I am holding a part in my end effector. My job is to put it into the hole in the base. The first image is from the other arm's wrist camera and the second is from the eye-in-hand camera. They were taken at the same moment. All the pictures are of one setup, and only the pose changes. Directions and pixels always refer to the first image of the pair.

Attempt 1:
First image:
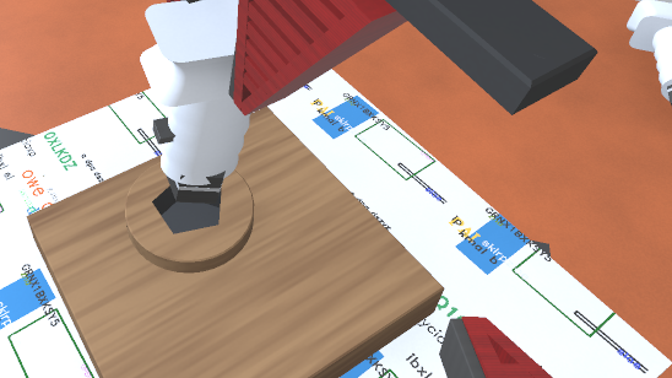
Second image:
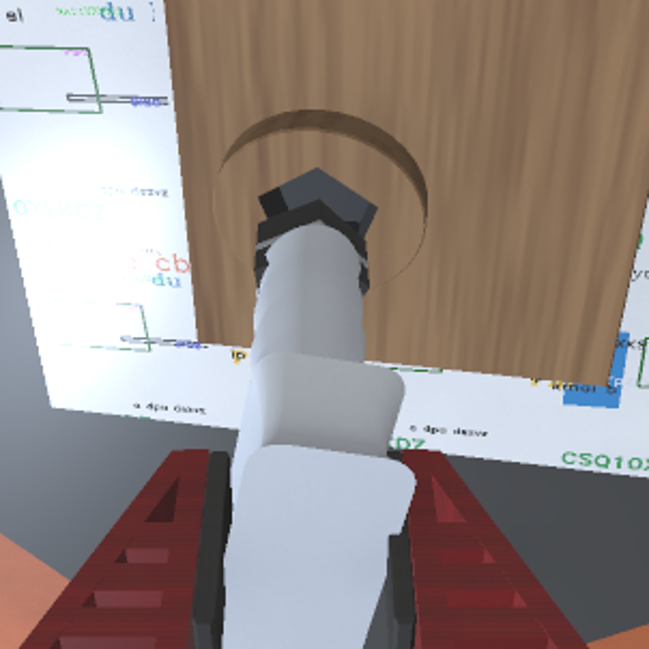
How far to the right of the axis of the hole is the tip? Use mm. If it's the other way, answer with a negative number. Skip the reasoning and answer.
2
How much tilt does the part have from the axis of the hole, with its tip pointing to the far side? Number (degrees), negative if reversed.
5
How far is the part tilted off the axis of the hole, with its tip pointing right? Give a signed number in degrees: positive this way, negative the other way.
-9
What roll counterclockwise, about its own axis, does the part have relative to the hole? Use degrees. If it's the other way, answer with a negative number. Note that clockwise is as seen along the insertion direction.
-11
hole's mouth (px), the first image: (189, 204)
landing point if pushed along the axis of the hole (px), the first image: (195, 200)
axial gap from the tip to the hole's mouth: 10 mm

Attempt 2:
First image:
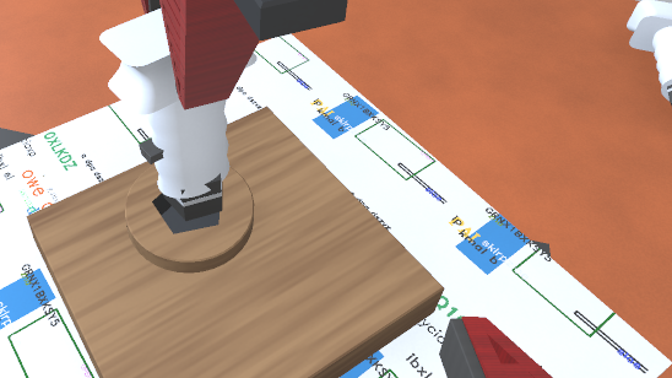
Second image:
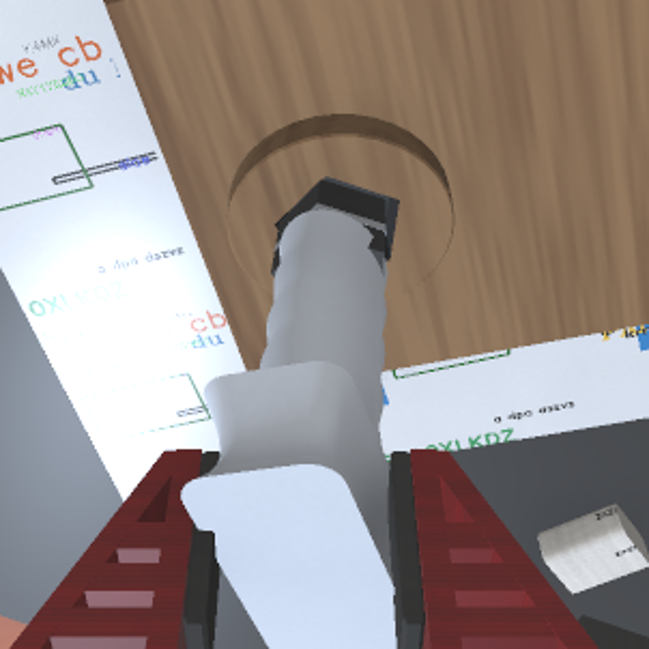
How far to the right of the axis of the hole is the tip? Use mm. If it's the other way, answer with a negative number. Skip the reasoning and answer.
2
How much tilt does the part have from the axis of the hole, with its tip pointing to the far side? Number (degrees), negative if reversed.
-5
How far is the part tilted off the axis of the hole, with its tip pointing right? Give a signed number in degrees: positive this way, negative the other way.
3
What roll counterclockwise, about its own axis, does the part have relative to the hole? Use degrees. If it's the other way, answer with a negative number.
4
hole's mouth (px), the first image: (189, 204)
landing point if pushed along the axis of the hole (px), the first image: (196, 200)
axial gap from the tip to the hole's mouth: 1 mm

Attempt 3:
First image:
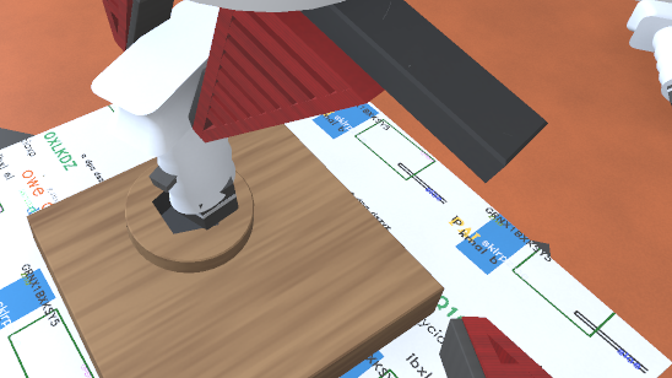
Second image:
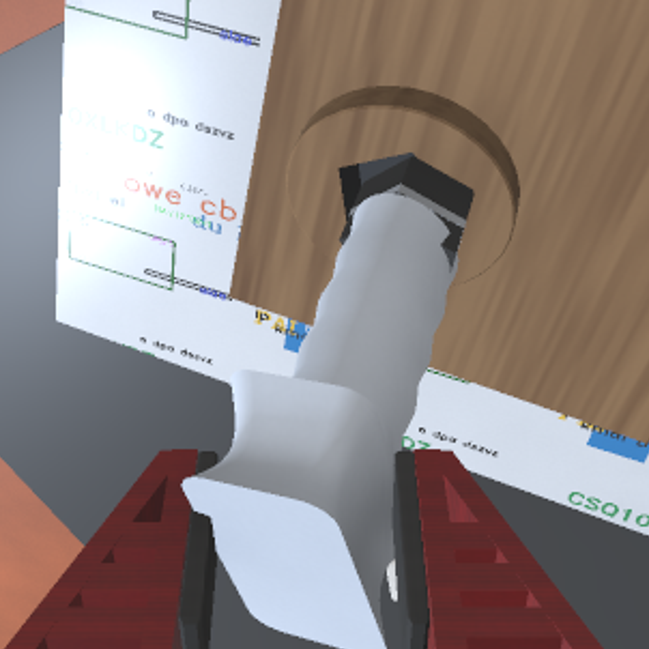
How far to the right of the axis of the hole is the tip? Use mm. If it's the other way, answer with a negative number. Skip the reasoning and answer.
6
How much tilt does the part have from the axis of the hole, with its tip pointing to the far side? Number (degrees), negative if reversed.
3
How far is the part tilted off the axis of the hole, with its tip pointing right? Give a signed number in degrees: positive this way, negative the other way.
8
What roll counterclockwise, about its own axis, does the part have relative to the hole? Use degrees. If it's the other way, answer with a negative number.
21
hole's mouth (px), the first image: (189, 204)
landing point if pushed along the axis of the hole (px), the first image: (208, 206)
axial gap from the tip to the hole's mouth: 2 mm
